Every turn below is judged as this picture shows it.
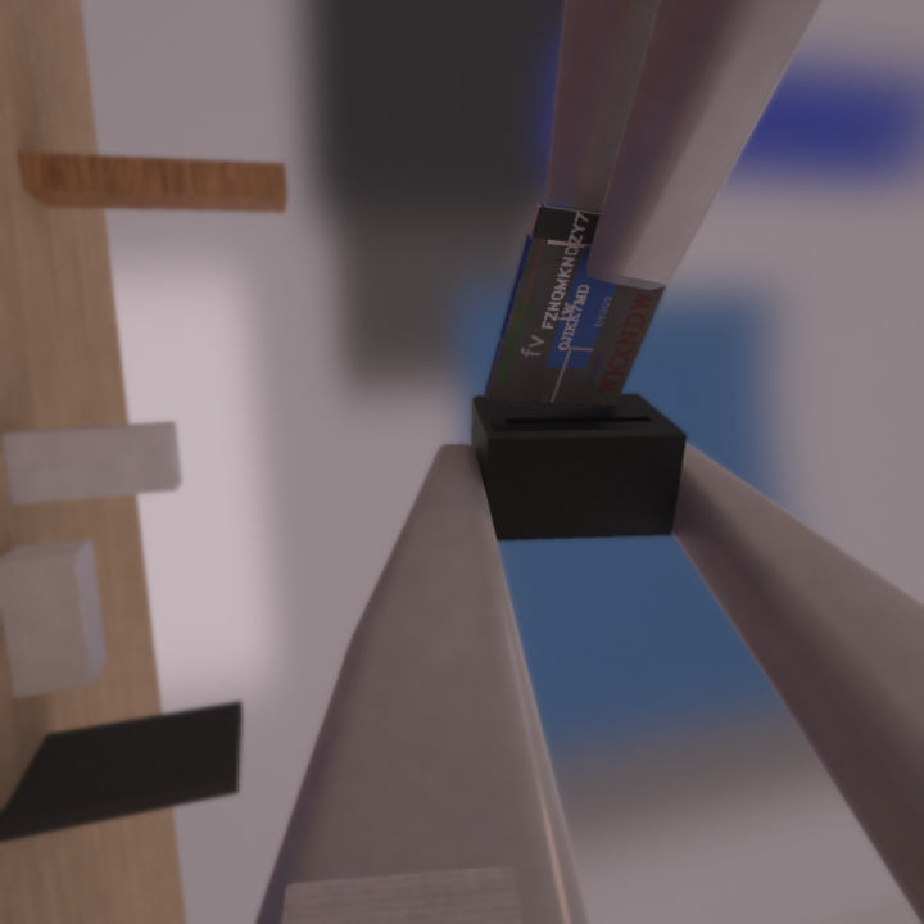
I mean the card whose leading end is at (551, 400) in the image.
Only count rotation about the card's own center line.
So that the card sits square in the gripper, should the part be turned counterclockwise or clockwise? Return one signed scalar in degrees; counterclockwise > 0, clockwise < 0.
9.8
